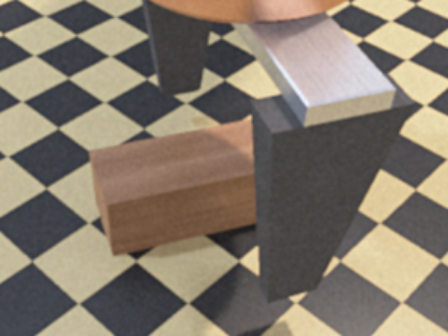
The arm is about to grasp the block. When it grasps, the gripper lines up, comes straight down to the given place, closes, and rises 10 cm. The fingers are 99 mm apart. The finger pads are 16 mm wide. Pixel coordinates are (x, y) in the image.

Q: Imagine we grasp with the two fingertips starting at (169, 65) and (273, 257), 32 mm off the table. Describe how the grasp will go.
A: The fingers miss it, and close on air.
